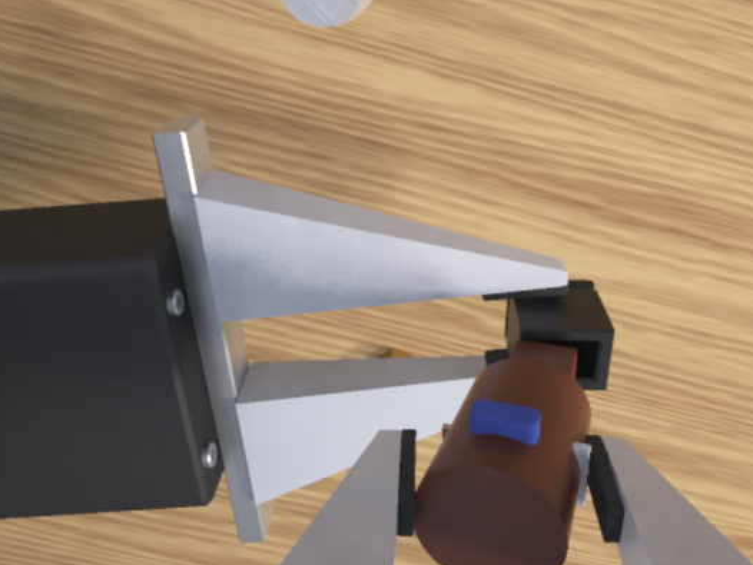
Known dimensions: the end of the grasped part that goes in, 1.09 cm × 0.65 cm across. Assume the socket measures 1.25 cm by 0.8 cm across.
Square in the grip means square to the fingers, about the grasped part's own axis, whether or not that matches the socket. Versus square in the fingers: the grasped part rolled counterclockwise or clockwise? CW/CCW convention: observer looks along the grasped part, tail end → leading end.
Counterclockwise

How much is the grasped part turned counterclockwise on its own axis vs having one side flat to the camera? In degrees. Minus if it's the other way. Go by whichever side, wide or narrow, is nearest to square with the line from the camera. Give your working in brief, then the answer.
Across its leading end, its midline runs from (518, 354) to (575, 363)
Square to the camera, that would run from (519, 348) to (573, 368)
So it's rolled about 14° counterclockwise
Answer: 14

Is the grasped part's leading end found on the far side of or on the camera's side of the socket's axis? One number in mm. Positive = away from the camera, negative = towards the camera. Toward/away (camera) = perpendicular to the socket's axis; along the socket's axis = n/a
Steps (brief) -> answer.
Leading end at (546, 358), socket at (564, 360)
Gap along the axis ≈ 1.9 mm
Pushed straight in, it lands at (545, 353)
Its miss has a component of 11.9 px towards the camera
Scale that way ≈ 4.62 px/mm
Offset = 11.9 / 4.62 = 2.6 mm
Answer: -2.6

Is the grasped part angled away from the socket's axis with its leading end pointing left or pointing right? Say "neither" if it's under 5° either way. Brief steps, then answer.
Leading end at (546, 358)
30 mm back along its center line: (511, 458)
If it were straight, that would be at (575, 464)
The difference has a component of 59.2 px left
At about 6.72 px/mm, that's 59.2 / 6.72 = 8.8 mm
Its tail end leans asin(8.8 / 30) = 17° that way, so its leading end points right
Answer: Right
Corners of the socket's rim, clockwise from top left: (532, 340), (600, 343), (595, 380), (529, 378)
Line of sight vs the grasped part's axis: 32°
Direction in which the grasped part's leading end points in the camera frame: [0.31, -0.36, 0.88]
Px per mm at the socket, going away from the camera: 4.6
